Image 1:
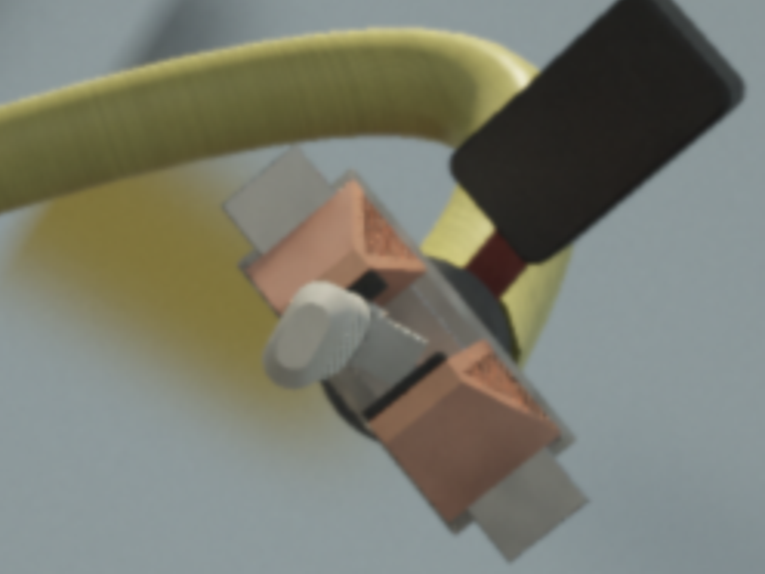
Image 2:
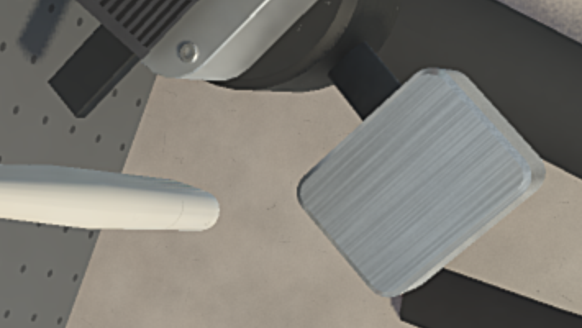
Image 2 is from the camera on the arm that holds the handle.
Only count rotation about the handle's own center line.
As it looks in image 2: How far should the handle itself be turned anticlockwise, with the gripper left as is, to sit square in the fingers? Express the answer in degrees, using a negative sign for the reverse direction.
20.5
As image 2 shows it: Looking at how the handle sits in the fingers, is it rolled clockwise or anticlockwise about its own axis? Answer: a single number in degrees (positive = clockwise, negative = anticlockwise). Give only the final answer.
20.5
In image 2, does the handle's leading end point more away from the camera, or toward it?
away
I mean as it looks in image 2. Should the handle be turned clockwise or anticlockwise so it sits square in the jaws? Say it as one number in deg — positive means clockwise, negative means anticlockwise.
-20.5
